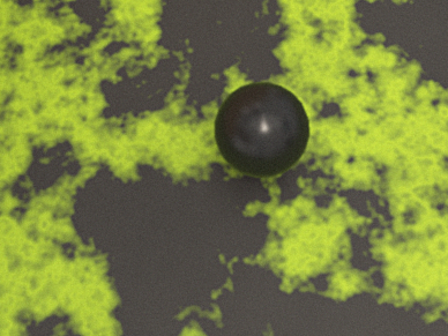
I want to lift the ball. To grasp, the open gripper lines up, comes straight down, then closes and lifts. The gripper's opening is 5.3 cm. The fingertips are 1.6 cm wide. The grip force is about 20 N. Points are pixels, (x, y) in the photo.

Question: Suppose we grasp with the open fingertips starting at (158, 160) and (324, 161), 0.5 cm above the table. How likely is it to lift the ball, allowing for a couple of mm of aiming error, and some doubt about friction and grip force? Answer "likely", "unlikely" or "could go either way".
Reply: likely
